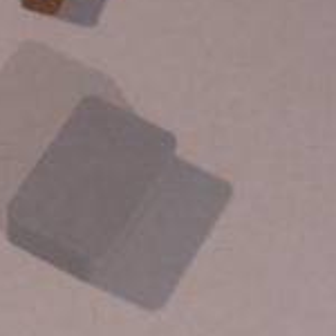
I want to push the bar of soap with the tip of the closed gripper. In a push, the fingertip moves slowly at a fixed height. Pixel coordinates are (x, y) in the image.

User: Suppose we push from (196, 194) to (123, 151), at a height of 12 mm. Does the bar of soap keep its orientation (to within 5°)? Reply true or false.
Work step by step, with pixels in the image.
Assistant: In the image, it goes mostly left.
The center of mass is at (91, 188).
The push's line passes above the center of mass.
Pushing left, above the center of mass, turns it counterclockwise.
Answer: false
